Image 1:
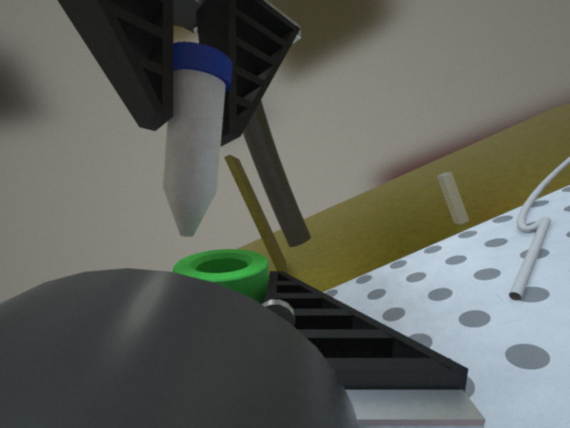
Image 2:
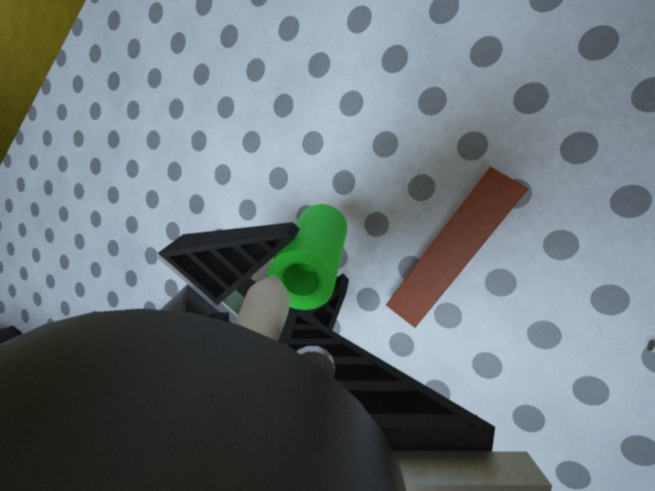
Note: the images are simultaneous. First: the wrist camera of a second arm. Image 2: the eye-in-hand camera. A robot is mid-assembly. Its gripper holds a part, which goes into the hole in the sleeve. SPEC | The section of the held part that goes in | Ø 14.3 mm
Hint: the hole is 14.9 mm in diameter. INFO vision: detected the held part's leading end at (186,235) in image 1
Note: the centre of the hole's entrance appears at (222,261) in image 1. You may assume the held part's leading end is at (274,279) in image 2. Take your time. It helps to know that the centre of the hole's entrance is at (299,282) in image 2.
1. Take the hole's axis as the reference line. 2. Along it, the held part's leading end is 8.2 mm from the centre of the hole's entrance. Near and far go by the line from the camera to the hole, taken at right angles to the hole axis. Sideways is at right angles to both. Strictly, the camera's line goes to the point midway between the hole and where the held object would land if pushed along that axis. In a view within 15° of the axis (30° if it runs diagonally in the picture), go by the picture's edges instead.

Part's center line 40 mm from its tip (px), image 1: (198,90)
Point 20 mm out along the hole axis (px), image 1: (219,193)
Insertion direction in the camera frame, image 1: [0.00, 0.99, 0.17]
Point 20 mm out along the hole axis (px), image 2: (286,313)
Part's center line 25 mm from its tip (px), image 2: (261,323)
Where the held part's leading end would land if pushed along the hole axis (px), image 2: (280,268)
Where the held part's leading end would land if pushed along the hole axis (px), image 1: (188,263)
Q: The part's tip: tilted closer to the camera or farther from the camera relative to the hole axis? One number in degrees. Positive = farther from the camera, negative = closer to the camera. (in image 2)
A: +4
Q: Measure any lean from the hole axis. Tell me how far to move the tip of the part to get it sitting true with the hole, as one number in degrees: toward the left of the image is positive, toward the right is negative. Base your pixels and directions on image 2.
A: -8°
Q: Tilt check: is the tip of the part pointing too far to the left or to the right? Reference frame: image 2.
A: left
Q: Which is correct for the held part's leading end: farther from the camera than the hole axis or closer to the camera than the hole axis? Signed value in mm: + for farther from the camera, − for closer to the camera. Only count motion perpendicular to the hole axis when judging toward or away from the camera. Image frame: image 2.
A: -1.9
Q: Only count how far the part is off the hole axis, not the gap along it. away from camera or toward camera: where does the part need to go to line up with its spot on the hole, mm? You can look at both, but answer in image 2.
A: away from camera, 1.9 mm
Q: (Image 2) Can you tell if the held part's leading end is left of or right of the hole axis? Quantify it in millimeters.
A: Left, 9.2 mm
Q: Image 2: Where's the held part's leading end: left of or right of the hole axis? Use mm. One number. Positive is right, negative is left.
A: -9.2
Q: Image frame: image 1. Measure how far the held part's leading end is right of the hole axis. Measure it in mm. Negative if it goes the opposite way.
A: -9.4
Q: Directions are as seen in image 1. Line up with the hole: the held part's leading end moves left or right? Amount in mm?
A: Right, 9.4 mm
